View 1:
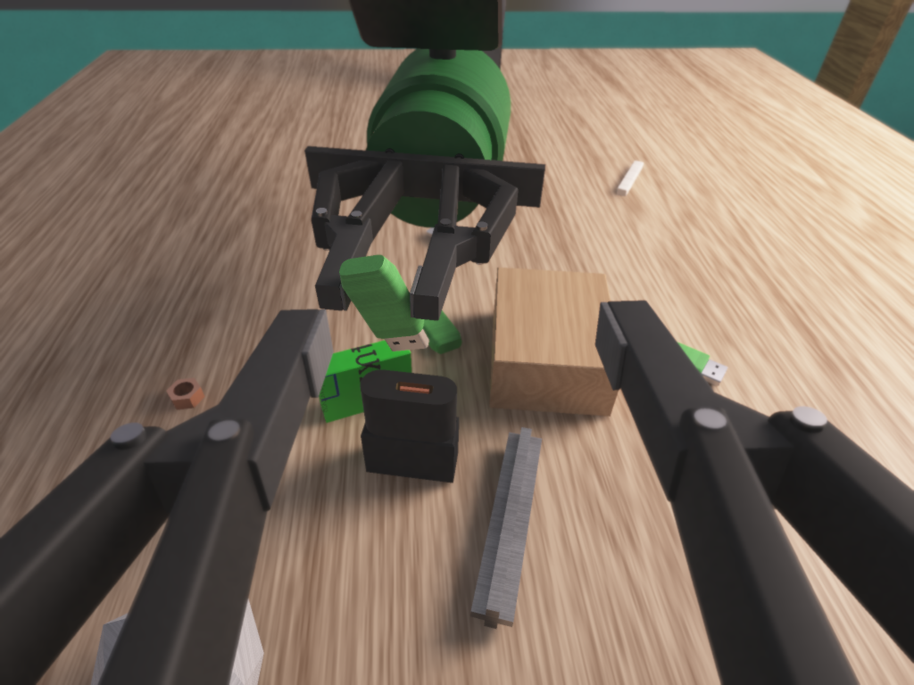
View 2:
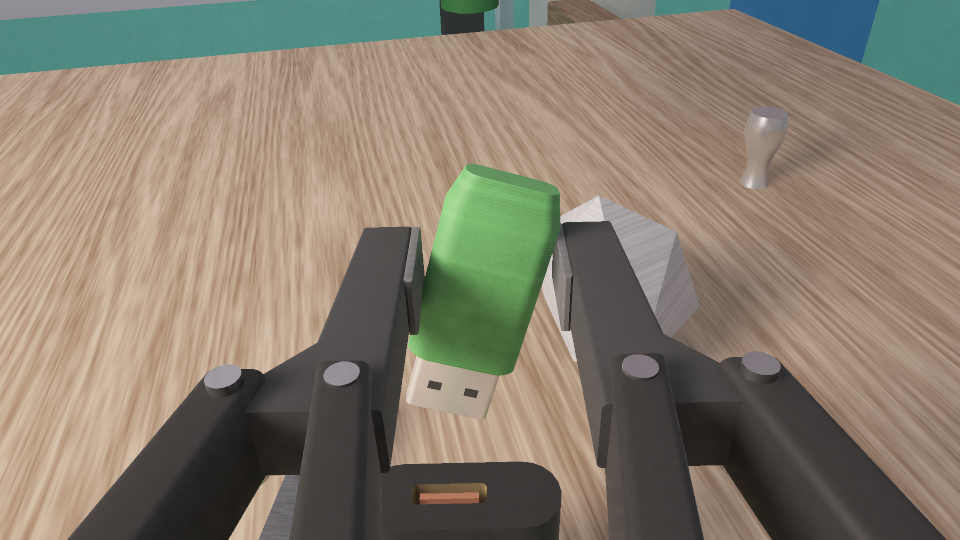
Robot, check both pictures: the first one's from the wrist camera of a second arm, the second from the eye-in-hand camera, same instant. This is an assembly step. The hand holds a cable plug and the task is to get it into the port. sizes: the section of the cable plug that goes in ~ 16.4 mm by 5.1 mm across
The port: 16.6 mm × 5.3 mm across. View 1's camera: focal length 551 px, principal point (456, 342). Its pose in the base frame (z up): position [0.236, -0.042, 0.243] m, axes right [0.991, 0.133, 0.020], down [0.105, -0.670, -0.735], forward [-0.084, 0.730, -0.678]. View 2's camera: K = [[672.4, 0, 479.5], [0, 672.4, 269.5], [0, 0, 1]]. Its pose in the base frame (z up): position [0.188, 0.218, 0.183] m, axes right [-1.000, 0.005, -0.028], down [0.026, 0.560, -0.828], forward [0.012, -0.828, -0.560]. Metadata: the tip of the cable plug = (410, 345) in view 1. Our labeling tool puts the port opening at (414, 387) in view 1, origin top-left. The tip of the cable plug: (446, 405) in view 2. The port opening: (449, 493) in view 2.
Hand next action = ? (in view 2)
Tilt the cable plug's upper end 18° to the left and 10° toward the viewer, pivoting on its tip. Shift the cable plug 0.9 mm to the left and 0.6 mm toward the viewer. Then slide it straight in.

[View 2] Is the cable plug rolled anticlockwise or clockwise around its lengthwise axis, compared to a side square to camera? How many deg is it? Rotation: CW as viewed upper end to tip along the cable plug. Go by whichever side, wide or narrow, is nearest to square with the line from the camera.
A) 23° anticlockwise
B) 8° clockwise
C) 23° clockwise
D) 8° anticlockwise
D
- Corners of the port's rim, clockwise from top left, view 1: (397, 381), (433, 385), (431, 394), (395, 389)
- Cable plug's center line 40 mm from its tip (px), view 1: (370, 280)
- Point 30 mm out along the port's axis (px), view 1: (412, 338)
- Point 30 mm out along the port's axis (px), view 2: (440, 395)
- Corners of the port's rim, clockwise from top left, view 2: (412, 484), (486, 482), (486, 502), (410, 504)
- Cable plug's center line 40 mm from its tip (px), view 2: (500, 221)
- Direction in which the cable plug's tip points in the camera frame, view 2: [-0.26, 0.89, 0.37]
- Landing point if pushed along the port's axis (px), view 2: (452, 490)
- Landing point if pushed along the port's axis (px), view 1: (412, 388)
